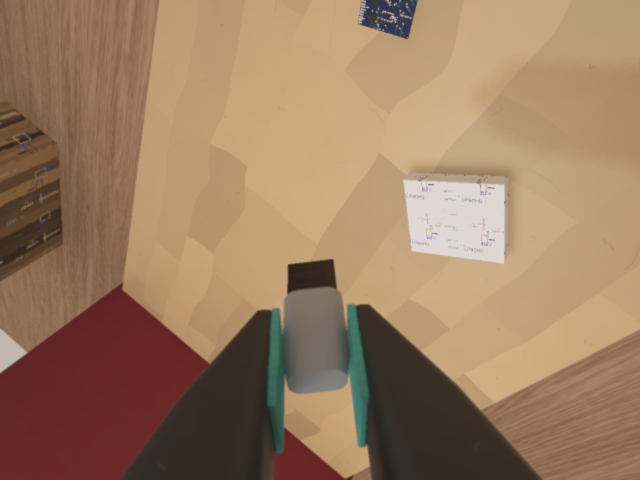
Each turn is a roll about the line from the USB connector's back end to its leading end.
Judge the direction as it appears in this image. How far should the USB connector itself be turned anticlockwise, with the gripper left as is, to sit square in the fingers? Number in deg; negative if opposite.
-5
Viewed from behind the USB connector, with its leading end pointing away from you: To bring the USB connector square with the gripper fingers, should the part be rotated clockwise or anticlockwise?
clockwise
